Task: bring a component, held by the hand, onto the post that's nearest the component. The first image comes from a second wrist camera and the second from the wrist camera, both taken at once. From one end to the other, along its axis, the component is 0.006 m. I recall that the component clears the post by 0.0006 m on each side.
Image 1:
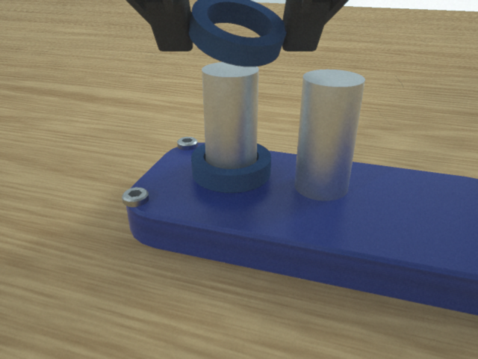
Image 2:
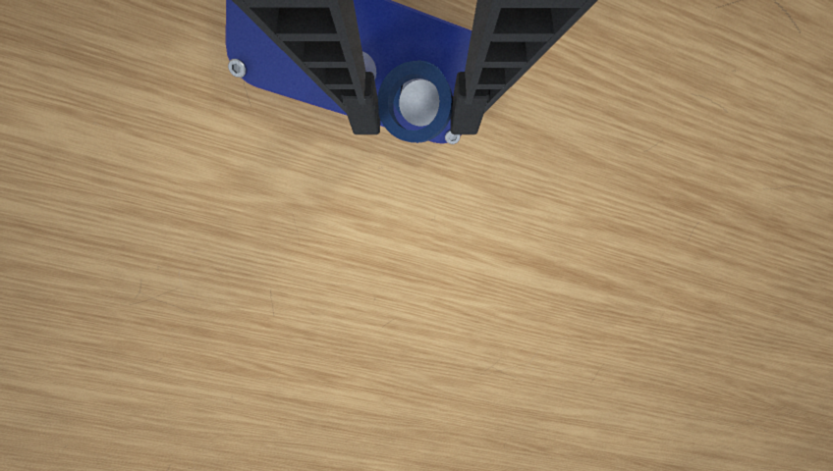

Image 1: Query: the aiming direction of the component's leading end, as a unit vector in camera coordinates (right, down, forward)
[-0.22, 0.65, 0.72]
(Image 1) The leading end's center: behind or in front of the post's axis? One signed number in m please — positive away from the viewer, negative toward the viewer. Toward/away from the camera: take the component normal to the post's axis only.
-0.0006
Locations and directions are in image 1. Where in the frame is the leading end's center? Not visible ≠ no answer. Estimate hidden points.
[235, 40]
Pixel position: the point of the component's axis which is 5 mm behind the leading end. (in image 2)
[413, 103]
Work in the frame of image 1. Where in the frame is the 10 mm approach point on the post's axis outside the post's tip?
[229, 28]
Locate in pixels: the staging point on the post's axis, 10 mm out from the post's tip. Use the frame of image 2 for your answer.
[421, 109]
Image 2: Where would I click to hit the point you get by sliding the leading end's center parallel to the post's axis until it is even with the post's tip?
[417, 101]
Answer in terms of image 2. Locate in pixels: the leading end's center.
[417, 105]
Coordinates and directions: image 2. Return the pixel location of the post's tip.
[420, 103]
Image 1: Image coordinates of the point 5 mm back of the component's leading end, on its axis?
[239, 21]
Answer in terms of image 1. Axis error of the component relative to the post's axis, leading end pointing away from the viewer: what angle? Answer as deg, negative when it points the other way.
18
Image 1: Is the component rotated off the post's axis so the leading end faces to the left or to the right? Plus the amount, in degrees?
Left, 12 degrees
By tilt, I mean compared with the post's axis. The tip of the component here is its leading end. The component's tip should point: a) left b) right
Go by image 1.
b
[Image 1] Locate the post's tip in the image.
[230, 69]
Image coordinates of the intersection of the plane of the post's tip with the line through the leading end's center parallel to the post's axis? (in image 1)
[235, 69]
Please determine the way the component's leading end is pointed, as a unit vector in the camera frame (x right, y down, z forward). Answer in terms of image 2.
[0.22, -0.22, 0.95]
